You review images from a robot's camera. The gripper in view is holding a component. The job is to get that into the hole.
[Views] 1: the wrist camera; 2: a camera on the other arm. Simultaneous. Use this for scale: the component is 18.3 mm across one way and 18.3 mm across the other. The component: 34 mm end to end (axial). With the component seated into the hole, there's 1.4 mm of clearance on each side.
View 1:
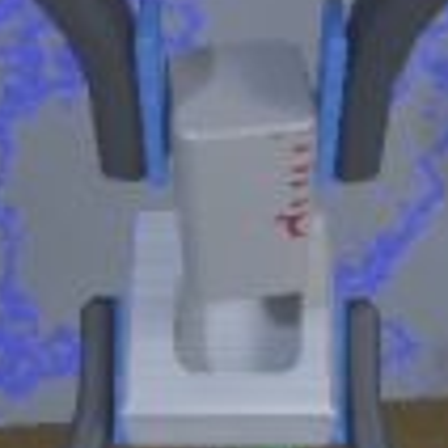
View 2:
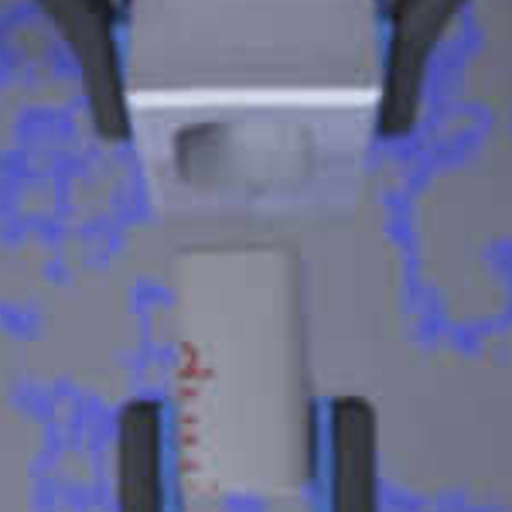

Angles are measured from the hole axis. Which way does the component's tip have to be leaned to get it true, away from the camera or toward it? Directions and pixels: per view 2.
Away
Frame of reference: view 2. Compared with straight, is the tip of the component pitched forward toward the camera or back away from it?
The tip is pitched forward toward the camera.
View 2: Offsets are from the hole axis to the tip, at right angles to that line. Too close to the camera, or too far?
Too far.
